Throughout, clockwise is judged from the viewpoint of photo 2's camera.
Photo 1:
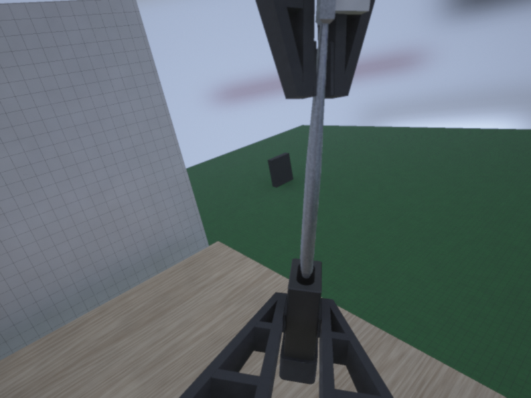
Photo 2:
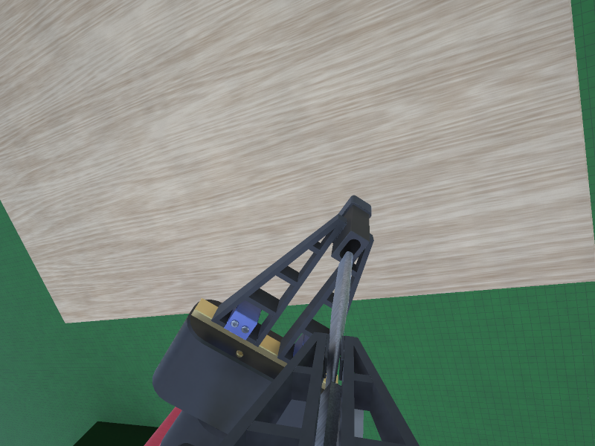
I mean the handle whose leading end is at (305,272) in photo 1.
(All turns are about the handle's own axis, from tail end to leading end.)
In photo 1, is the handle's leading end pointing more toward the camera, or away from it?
away

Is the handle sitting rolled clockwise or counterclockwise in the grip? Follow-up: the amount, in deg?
clockwise, 22.6°

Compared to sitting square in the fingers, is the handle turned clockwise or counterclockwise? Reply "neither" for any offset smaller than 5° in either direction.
clockwise
